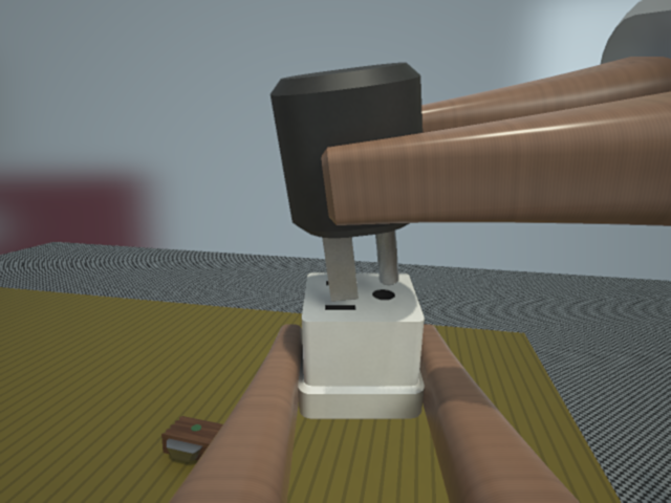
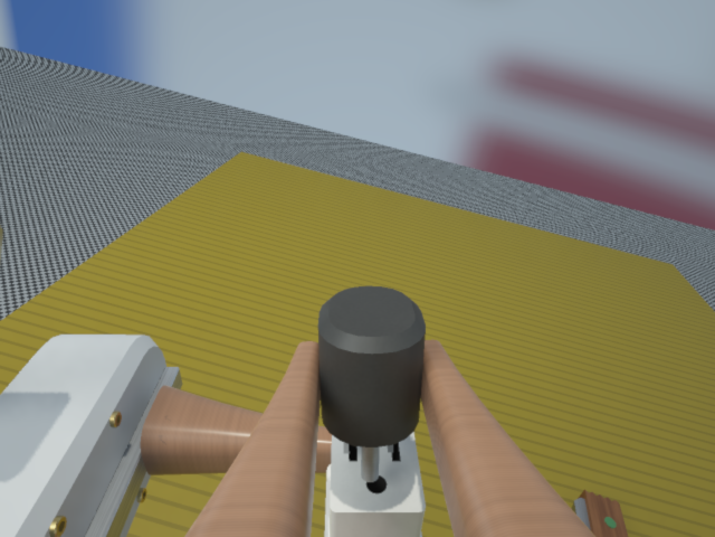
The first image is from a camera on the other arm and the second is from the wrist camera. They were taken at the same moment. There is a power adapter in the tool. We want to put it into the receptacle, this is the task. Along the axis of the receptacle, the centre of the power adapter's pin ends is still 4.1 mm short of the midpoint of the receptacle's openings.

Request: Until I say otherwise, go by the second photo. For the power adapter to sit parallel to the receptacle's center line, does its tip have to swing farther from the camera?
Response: yes
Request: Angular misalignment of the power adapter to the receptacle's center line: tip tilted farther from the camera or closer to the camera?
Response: closer
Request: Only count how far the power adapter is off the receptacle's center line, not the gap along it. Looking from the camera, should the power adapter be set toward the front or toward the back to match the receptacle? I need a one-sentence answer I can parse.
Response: It should be set toward the back.
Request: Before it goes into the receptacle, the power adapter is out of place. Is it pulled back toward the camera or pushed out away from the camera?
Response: Pulled back
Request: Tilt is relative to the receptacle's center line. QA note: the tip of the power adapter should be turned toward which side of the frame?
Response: Left
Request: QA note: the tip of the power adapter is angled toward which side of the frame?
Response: Right
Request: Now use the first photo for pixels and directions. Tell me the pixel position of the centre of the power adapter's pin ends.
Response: [365, 284]
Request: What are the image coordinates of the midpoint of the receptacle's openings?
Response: [360, 294]
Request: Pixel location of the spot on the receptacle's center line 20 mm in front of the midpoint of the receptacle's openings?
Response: [362, 219]
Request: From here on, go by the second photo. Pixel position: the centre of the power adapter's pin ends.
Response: [368, 459]
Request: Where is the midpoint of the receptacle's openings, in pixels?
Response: [375, 465]
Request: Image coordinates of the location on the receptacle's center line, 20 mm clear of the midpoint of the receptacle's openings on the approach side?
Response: [379, 417]
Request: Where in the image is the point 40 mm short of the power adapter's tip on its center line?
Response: [370, 338]
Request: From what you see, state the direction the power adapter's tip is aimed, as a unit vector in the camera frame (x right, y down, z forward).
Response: [0.00, 0.91, 0.40]
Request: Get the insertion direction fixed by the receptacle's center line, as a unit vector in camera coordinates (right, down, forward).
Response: [-0.04, 0.86, 0.51]
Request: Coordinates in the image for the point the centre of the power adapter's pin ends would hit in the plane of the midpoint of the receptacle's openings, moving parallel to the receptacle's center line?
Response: [368, 468]
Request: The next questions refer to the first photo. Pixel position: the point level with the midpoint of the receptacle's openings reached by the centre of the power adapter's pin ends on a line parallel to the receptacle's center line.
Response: [364, 298]
